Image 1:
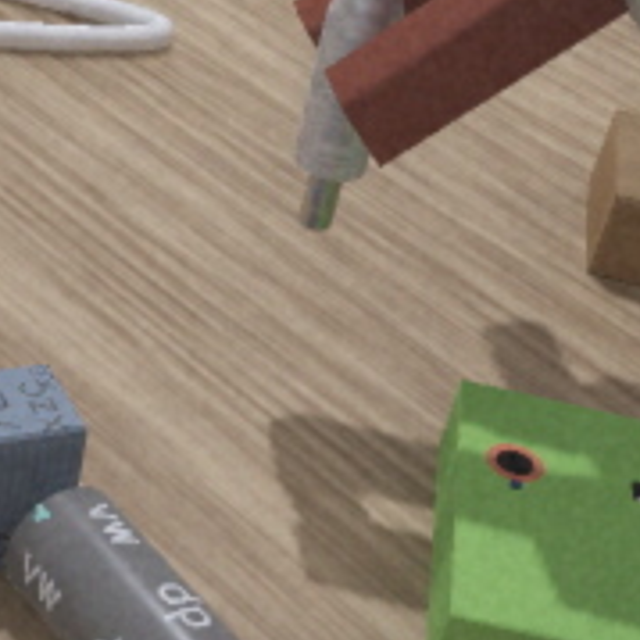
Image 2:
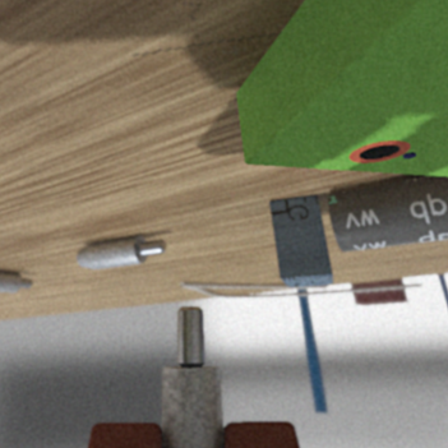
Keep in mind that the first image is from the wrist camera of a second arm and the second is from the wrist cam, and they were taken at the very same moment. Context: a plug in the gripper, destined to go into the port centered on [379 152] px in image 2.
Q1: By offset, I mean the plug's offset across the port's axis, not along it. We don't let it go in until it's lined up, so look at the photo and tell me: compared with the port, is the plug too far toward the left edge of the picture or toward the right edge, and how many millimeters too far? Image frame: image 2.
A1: Toward the left edge, 37.6 mm

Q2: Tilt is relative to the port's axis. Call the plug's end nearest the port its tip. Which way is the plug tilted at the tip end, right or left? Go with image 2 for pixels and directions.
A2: Right

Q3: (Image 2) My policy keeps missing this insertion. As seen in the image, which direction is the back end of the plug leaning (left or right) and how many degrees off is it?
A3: Left, 2 degrees

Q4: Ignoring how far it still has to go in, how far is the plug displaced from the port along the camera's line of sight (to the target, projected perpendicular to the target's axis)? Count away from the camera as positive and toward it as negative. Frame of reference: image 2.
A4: +23.9 mm
